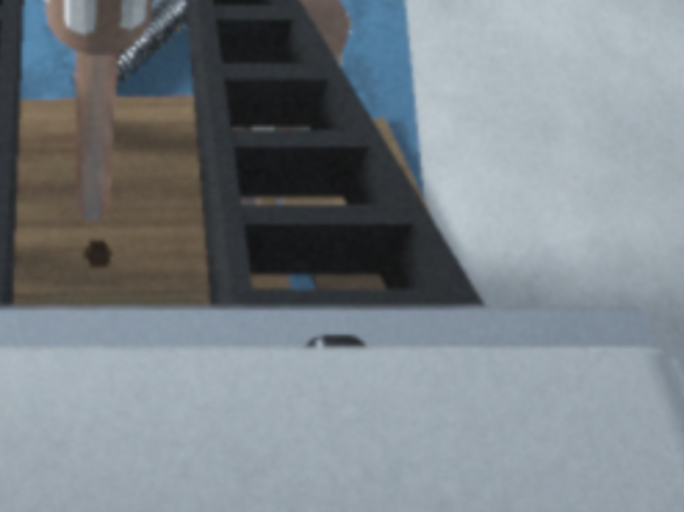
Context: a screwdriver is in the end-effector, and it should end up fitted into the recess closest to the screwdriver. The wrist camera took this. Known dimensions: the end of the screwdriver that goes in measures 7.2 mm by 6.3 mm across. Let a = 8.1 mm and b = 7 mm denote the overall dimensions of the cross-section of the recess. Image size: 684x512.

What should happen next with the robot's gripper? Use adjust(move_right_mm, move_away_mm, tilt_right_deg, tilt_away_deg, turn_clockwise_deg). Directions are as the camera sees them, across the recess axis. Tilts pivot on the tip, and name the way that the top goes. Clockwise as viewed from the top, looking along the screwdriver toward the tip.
adjust(0.9, 7.4, -2, -4, -1)
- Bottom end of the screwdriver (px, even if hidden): (92, 206)
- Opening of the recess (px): (98, 253)
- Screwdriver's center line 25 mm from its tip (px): (94, 154)
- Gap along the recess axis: 58.9 mm
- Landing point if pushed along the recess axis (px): (96, 282)
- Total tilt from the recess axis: 4.6 degrees
